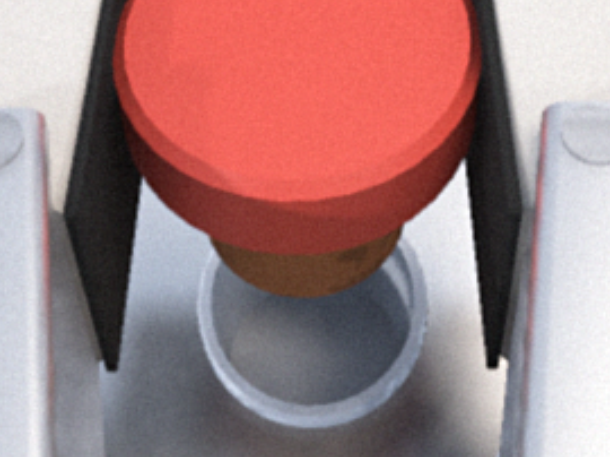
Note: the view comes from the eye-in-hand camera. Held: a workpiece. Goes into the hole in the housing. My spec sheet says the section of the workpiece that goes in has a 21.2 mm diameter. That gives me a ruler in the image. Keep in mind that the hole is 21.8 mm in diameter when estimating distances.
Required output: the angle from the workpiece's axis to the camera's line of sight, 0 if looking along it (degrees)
32 degrees

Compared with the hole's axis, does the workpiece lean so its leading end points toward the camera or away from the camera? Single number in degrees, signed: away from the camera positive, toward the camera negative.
-8

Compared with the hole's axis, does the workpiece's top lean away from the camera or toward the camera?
away

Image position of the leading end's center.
[305, 200]

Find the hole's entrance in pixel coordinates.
[312, 296]

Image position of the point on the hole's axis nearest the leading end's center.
[305, 200]

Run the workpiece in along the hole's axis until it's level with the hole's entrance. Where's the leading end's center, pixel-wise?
[312, 296]

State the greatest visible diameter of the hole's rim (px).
207 px

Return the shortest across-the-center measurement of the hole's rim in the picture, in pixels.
203 px
